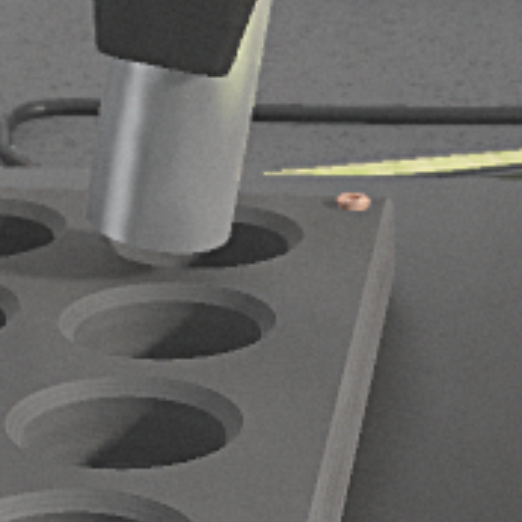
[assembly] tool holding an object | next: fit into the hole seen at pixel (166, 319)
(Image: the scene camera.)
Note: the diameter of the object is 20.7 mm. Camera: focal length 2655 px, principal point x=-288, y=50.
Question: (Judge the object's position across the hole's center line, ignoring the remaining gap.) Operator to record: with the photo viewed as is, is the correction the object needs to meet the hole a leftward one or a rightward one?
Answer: Rightward
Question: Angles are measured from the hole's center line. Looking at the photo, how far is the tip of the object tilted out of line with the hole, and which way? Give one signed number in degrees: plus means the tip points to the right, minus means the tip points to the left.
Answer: -10°
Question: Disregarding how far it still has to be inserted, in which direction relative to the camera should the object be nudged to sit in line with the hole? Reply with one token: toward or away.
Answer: toward
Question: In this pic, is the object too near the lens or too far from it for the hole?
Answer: Too far
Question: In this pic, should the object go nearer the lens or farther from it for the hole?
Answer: Nearer
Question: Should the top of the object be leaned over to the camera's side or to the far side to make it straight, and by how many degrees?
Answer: To the far side, 5 degrees.
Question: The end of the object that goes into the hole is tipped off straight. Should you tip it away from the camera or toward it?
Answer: toward
